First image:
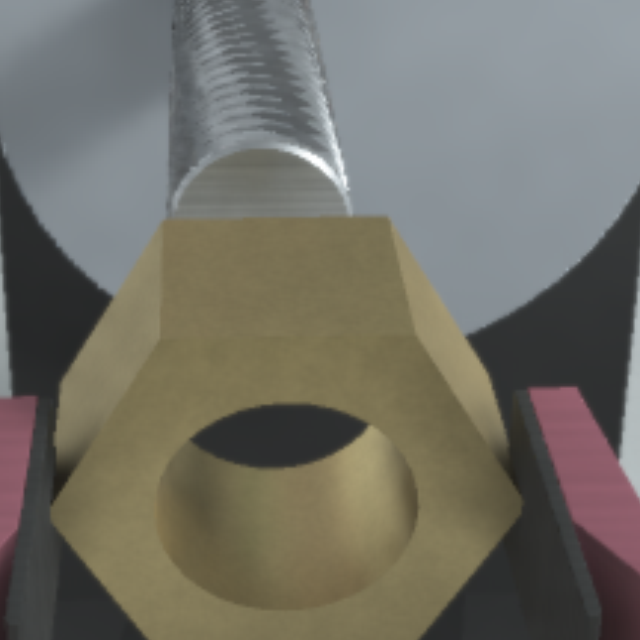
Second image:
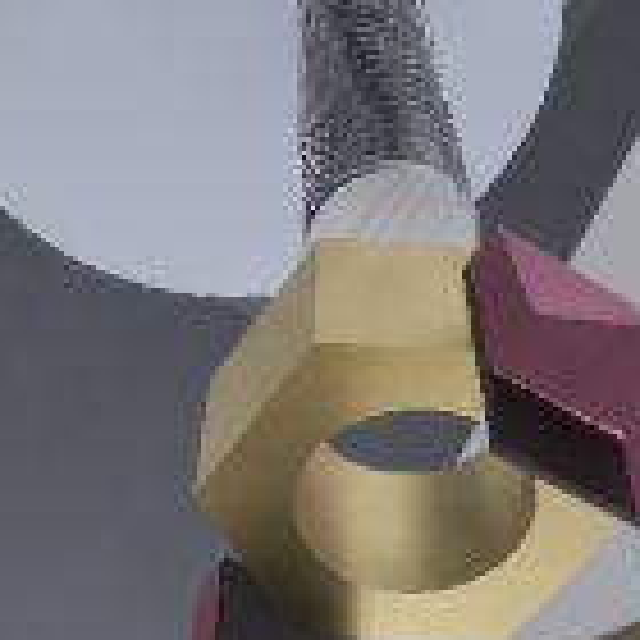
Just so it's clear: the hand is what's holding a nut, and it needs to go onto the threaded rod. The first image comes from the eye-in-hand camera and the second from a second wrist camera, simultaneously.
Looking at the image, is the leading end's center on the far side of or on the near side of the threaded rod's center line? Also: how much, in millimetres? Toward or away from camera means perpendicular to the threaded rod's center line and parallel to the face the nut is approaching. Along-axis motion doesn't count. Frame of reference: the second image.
0 mm

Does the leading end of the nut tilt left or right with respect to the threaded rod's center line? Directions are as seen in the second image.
Right

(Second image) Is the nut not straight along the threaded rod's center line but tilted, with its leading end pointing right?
Yes

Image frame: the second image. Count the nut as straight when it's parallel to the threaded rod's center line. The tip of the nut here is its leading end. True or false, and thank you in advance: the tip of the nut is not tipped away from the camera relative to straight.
False

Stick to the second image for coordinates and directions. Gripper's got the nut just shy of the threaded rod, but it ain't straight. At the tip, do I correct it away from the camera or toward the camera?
Toward
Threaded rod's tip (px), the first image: [261, 228]
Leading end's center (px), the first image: [274, 375]
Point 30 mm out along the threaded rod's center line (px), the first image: [273, 363]
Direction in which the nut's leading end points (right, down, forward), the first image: [0.00, -0.42, 0.91]
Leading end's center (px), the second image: [409, 389]
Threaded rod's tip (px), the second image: [391, 243]
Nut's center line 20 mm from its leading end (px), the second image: [415, 503]
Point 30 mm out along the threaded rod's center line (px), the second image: [409, 379]
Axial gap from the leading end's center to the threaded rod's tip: 32 mm
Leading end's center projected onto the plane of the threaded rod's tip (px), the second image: [390, 243]
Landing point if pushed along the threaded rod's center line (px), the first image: [261, 229]
